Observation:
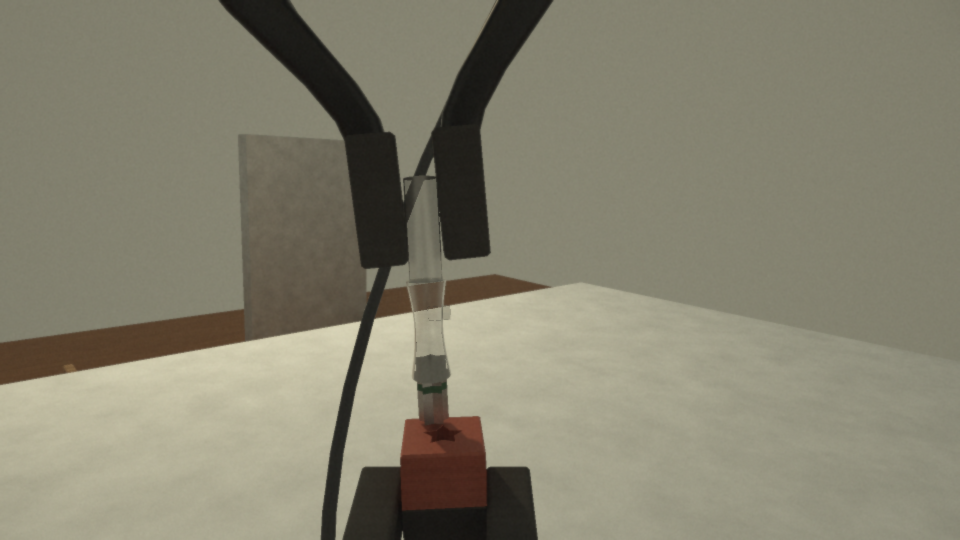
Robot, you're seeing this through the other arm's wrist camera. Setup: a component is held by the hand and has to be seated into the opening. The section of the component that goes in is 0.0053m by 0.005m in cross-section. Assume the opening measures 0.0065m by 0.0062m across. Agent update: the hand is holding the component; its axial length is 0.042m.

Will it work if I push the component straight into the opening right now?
Not yet. Tilt the component's back end 7° to the near side, pivoting on its tip. Move the component 1.5 mm right and 4.1 mm to the near side. Then slide it straight in.

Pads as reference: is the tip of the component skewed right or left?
Left
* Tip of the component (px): x=434, y=420
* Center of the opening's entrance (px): x=443, y=434
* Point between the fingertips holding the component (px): x=426, y=258
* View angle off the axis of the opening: 64°
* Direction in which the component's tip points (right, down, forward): [0.05, 1.00, 0.06]
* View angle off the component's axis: 72°
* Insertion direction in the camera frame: [0.01, 0.98, 0.19]

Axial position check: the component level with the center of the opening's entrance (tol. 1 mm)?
Yes
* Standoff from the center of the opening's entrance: 0.5 mm
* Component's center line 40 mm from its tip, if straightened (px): x=427, y=189
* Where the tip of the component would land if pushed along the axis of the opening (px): x=434, y=423
